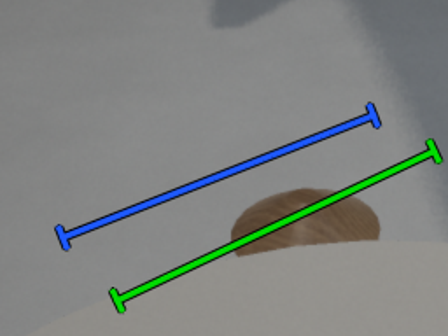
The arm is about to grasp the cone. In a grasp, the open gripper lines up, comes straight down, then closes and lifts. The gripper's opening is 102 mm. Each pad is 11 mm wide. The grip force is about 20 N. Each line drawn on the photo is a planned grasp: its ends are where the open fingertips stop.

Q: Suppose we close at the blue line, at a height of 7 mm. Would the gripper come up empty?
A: Yes
